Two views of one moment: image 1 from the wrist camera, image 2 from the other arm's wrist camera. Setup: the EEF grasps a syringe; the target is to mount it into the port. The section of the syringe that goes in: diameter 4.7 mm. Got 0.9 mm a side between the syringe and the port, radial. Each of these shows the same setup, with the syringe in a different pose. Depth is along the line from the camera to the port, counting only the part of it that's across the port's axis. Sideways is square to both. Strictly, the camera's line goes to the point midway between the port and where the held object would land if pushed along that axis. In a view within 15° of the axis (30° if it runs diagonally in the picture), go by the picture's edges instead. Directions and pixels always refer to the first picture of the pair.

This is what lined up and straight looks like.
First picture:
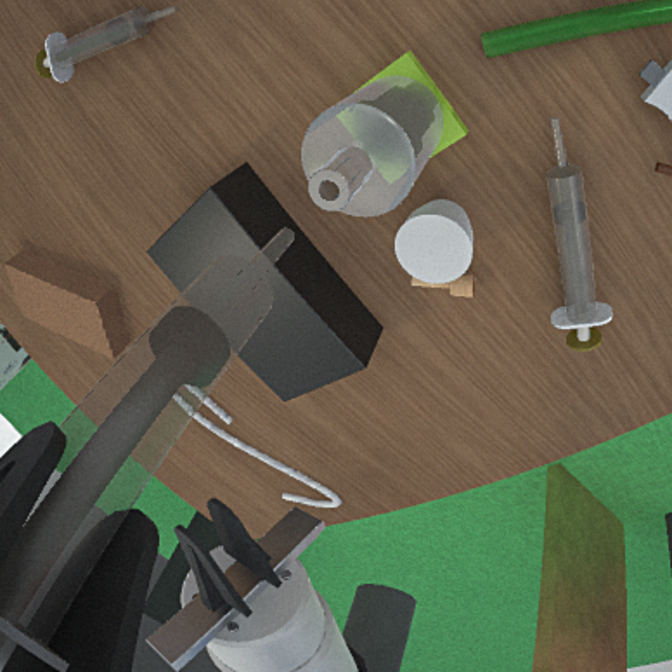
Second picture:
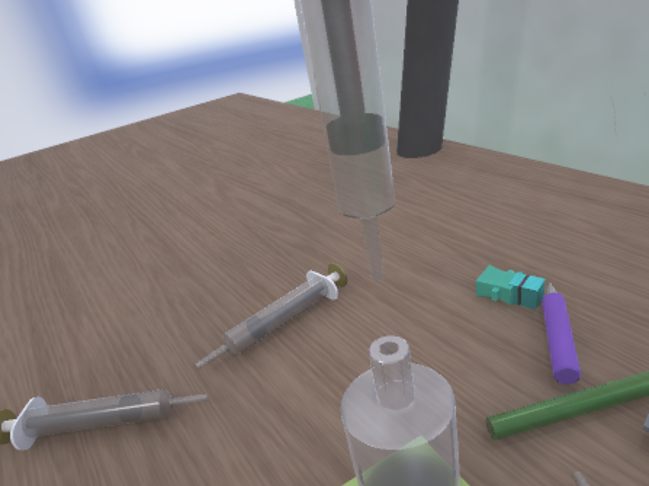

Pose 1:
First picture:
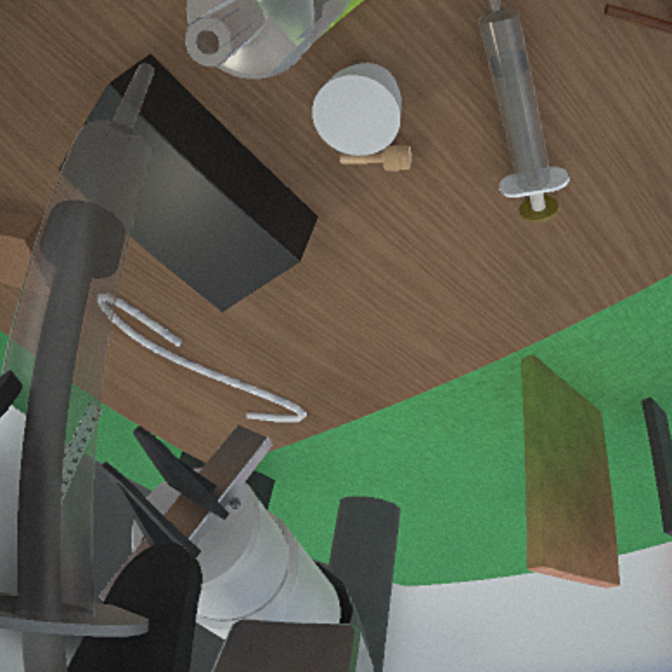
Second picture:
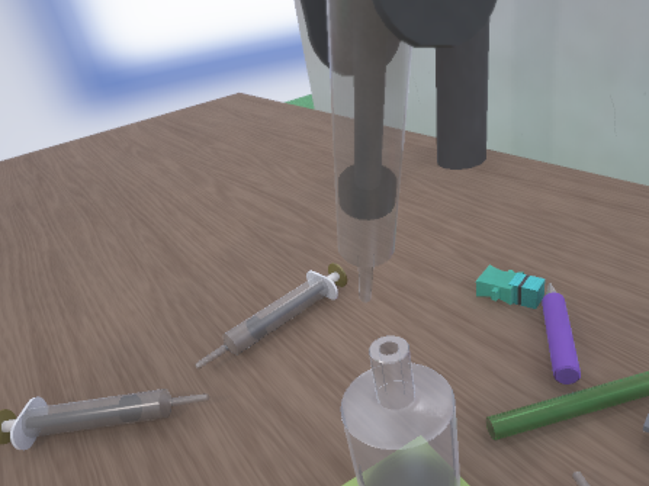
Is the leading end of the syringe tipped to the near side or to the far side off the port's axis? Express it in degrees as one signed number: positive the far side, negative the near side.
2

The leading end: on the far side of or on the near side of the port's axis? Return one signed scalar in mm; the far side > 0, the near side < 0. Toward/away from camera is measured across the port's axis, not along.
4.1

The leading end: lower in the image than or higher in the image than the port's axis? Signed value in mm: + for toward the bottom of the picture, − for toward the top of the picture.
-3.3

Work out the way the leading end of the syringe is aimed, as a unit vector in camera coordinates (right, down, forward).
[-0.10, -0.85, 0.52]

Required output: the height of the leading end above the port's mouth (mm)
19.9 mm

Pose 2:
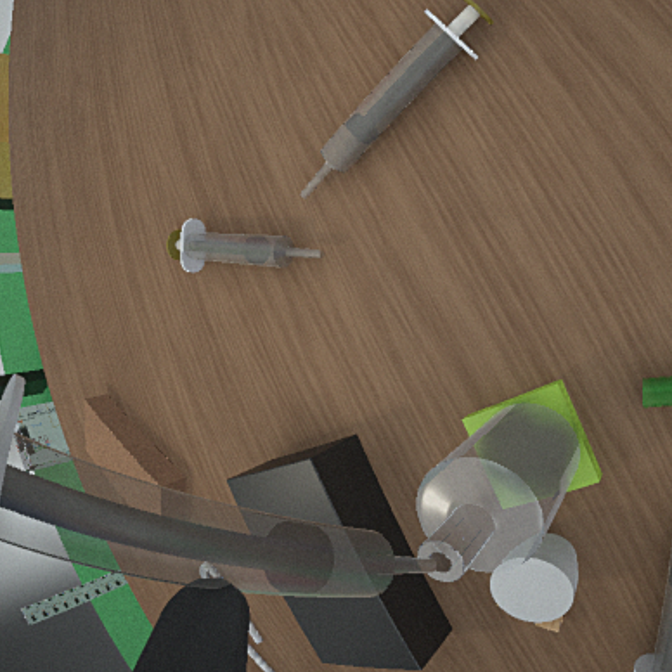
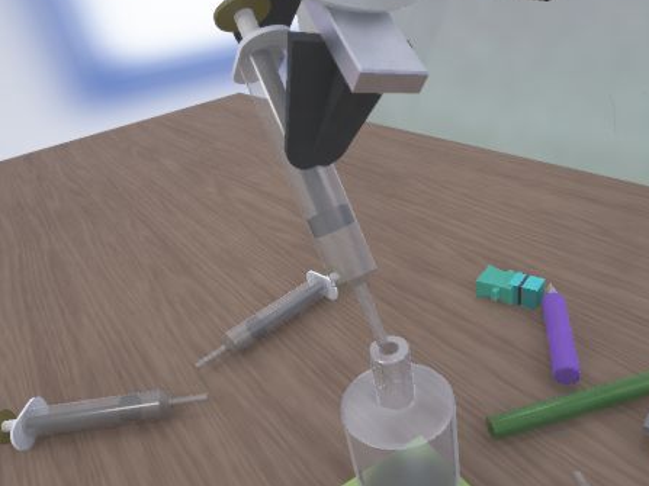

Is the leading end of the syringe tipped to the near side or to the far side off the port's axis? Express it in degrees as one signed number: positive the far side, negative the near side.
20

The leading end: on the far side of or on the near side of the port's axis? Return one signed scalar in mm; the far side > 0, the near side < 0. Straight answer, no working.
0.9

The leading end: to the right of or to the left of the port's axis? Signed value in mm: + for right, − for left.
-1.2

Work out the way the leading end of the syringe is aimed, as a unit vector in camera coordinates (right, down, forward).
[0.58, 0.49, 0.65]

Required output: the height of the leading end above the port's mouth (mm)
2.1 mm

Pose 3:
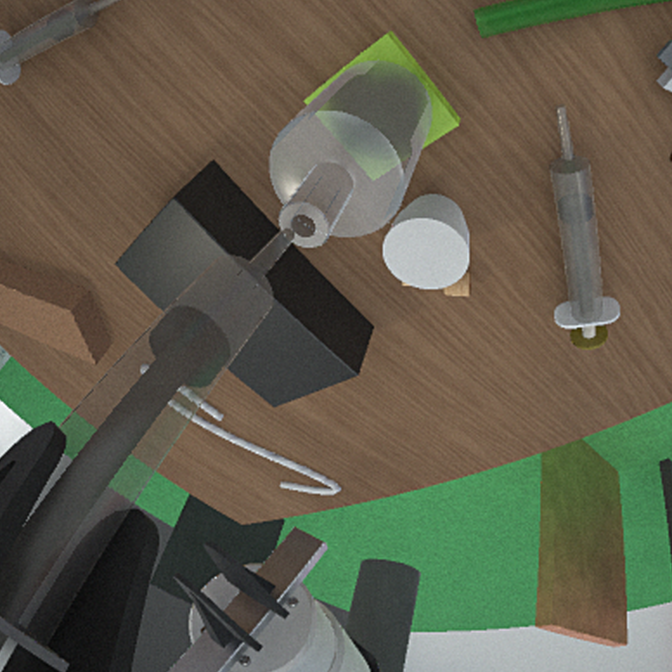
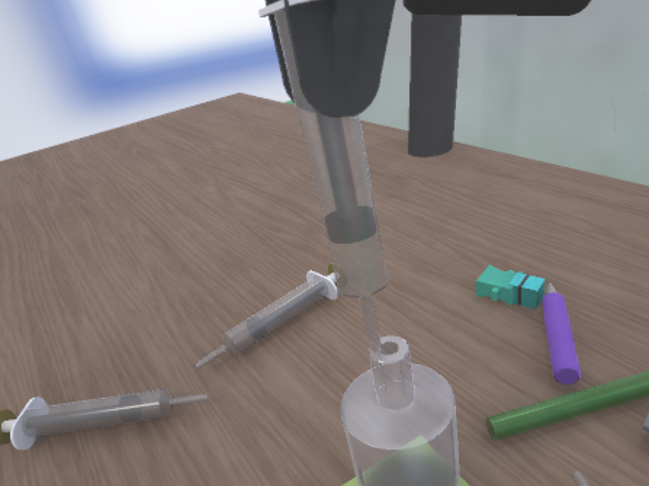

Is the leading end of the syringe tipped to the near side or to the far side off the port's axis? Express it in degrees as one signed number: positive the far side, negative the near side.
3

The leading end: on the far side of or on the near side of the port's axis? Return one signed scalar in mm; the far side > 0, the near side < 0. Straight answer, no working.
3.6

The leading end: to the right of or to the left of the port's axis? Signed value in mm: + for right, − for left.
-2.0

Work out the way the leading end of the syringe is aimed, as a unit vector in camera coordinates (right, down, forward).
[0.19, -0.49, 0.85]

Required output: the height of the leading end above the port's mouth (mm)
1.6 mm
